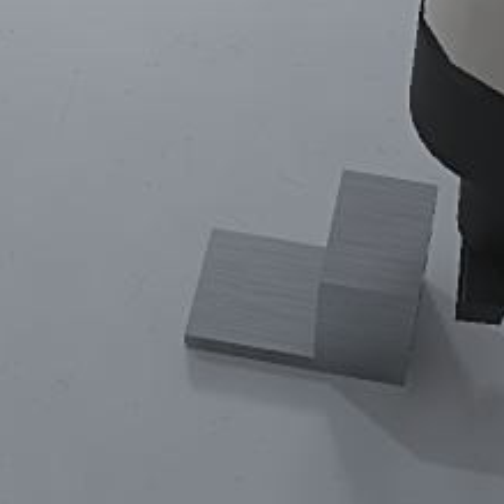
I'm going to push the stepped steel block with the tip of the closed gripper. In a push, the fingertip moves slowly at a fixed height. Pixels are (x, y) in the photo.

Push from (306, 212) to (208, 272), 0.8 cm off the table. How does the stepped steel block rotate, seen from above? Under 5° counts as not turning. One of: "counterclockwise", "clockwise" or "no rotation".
counterclockwise
